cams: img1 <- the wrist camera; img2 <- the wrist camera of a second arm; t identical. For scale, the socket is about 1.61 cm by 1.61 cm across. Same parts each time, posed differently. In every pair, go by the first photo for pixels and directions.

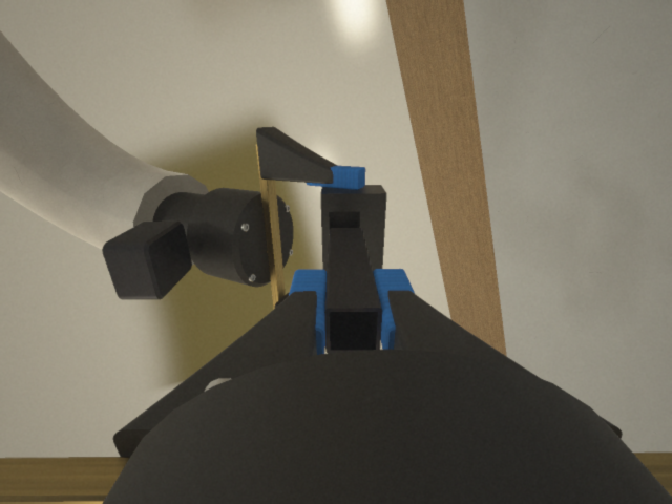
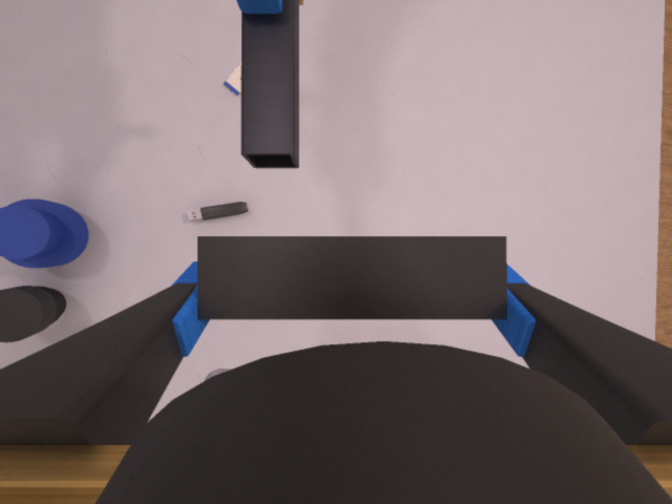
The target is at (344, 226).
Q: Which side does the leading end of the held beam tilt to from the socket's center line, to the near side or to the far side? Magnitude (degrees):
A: 0 degrees

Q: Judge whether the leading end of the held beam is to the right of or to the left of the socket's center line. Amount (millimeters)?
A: 0.0 mm

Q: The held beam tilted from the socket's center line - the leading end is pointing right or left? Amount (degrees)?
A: 0 degrees

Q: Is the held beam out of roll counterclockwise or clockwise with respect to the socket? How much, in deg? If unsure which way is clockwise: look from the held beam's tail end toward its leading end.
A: 0 degrees
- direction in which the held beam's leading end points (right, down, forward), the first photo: [0.00, -0.40, 0.92]

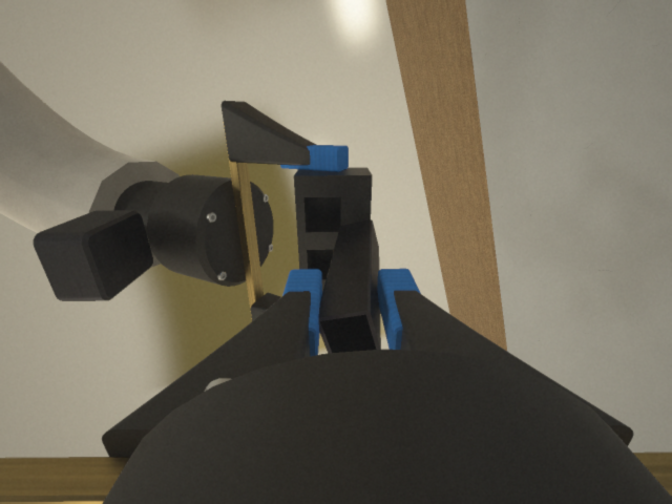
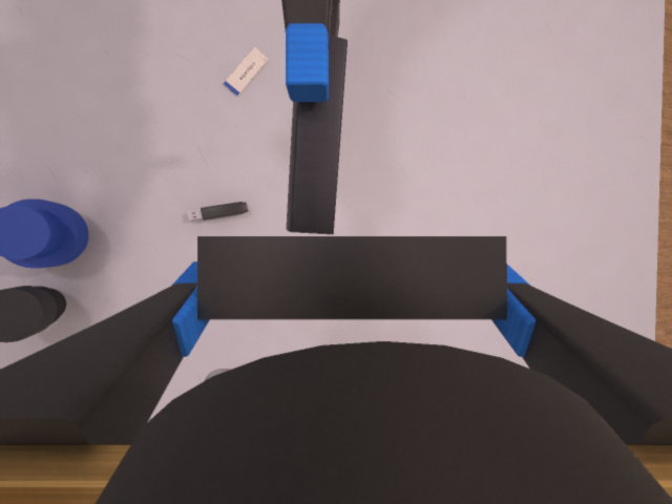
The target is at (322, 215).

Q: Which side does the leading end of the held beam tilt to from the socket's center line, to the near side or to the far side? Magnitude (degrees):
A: near side, 4 degrees

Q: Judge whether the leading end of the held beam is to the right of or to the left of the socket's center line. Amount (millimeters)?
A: right, 15.7 mm

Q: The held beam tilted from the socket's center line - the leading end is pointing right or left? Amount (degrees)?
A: right, 7 degrees

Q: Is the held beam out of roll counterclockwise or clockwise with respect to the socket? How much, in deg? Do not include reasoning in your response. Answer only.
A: counterclockwise, 15 degrees
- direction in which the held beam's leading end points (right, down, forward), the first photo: [0.11, -0.47, 0.88]
